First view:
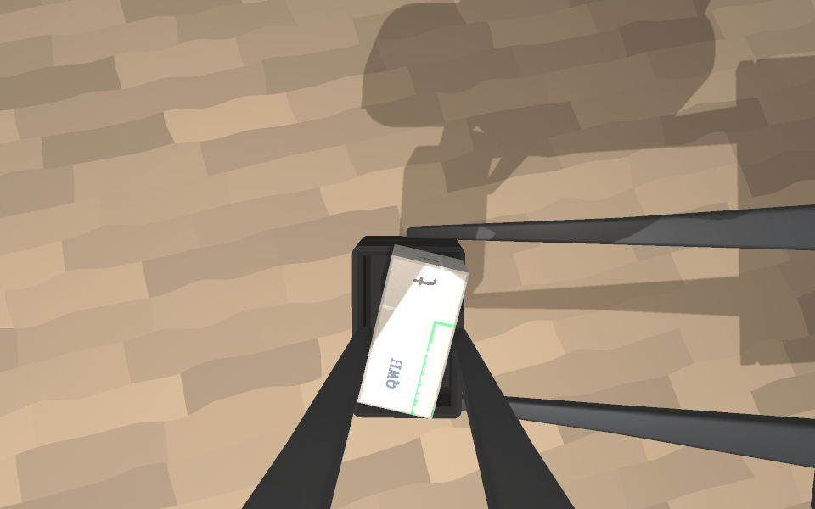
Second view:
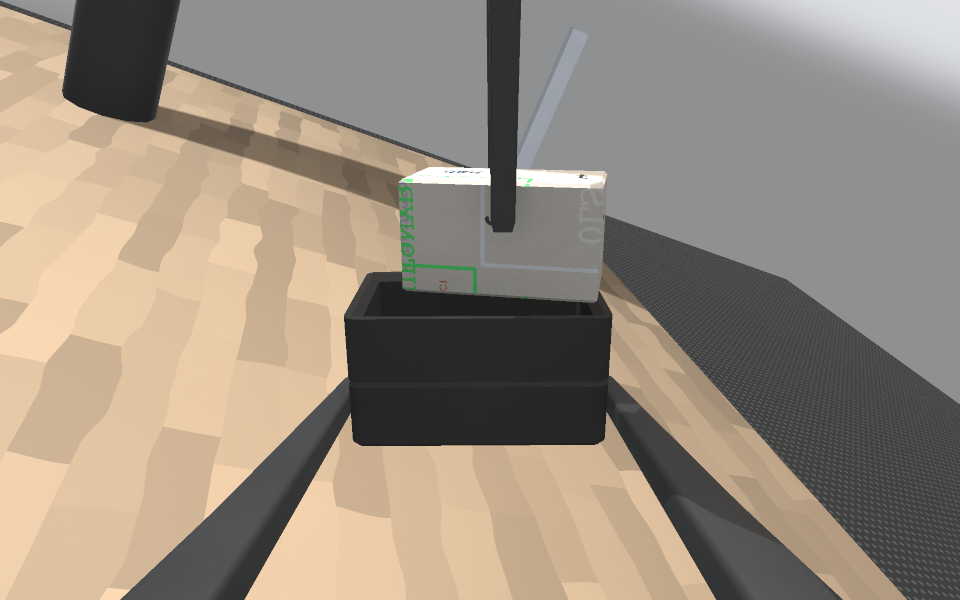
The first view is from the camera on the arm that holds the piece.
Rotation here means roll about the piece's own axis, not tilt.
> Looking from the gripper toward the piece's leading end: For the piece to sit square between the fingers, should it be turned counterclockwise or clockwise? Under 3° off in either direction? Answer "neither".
counterclockwise
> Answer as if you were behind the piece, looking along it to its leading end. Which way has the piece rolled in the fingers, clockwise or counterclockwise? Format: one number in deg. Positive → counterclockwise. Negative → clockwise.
-13
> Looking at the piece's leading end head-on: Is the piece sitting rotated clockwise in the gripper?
no
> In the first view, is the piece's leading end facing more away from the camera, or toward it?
away
